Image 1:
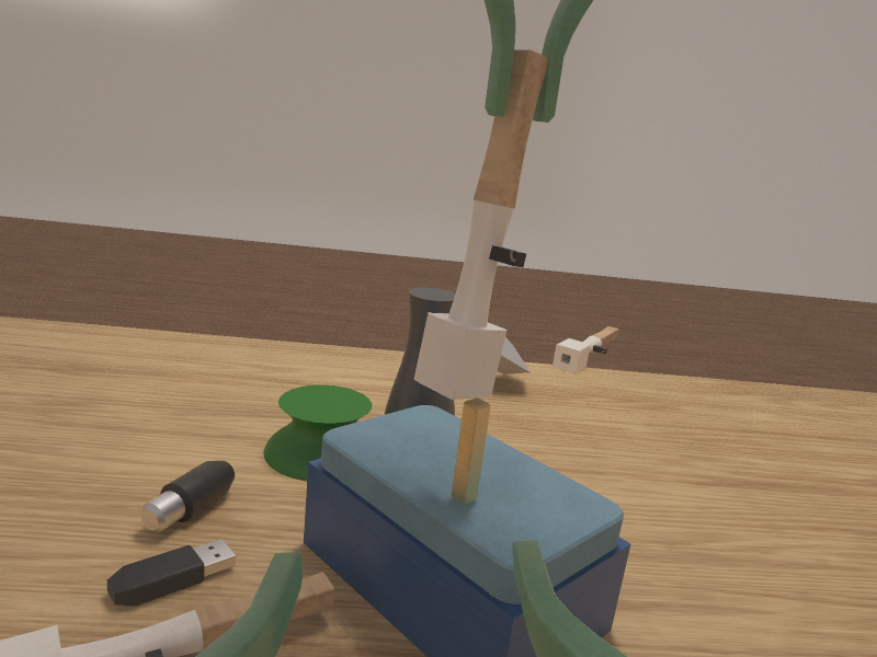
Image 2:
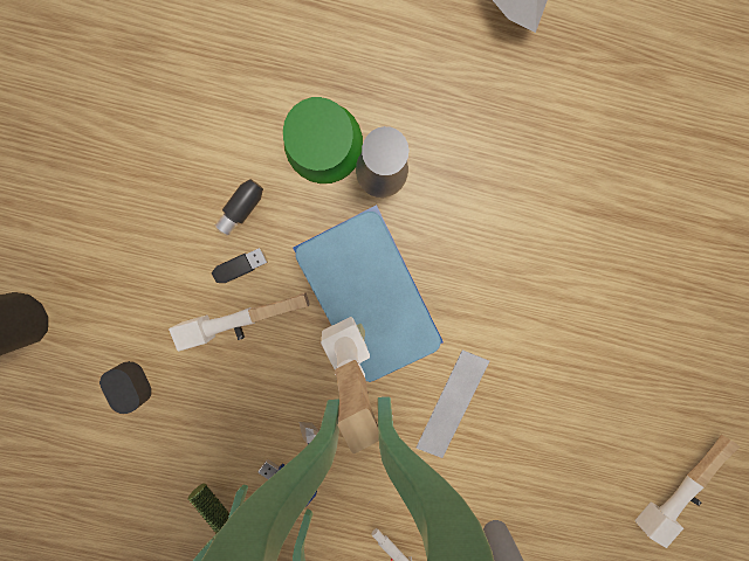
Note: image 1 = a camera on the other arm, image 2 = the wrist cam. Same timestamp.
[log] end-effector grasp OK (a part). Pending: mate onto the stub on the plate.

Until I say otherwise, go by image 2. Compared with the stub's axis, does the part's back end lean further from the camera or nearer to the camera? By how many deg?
5° nearer
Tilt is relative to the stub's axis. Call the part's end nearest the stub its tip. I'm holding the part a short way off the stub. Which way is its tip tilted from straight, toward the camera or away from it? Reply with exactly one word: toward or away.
away
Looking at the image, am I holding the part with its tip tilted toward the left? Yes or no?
Yes
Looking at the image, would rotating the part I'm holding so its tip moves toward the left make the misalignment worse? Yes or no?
Yes
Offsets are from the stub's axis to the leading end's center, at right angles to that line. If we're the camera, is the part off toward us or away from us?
toward us
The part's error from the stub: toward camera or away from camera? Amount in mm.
Toward camera, 4 mm.
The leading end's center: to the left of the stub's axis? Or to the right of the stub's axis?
left
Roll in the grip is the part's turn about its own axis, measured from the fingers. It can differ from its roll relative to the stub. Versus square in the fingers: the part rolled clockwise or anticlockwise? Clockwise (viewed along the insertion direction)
anticlockwise
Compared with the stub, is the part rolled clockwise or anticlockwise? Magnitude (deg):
1° clockwise
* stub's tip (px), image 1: (477, 401)
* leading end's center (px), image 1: (452, 388)
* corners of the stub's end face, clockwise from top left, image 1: (466, 400), (477, 397), (489, 403), (477, 406)
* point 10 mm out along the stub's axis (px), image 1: (481, 371)
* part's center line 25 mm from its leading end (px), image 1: (469, 310)
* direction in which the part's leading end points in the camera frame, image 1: [-0.21, 0.96, 0.19]
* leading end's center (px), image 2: (343, 338)
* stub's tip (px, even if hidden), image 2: (356, 347)
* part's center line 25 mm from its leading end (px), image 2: (346, 351)
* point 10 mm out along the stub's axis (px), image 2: (355, 353)
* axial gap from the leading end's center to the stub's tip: 2 mm
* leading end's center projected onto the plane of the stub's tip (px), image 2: (344, 337)
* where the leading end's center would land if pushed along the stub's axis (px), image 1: (451, 394)
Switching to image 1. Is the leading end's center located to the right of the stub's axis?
no
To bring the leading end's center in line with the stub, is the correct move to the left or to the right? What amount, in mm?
8 mm right
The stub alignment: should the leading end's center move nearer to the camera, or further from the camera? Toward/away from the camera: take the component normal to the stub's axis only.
nearer
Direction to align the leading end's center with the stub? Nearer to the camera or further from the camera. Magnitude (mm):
3 mm nearer
